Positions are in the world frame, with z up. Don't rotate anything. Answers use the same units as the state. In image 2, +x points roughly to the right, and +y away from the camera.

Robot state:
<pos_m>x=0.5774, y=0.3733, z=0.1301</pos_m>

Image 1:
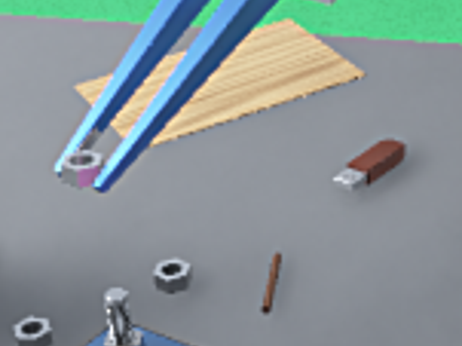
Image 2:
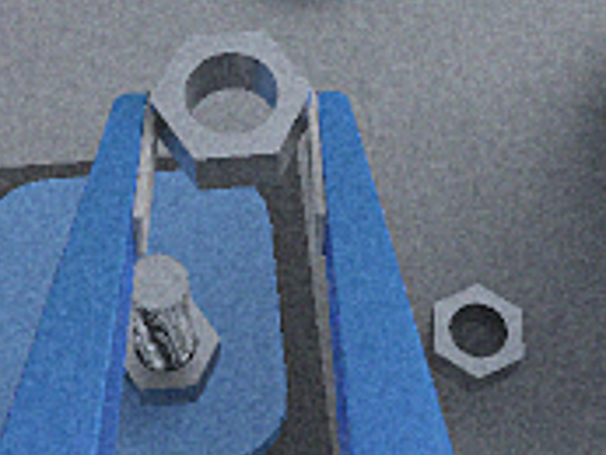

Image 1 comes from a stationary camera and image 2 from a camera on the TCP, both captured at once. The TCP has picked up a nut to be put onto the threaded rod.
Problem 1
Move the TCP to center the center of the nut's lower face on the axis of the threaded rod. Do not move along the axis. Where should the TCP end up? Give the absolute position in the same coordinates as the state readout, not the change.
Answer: x=0.5649, y=0.3773, z=0.1301
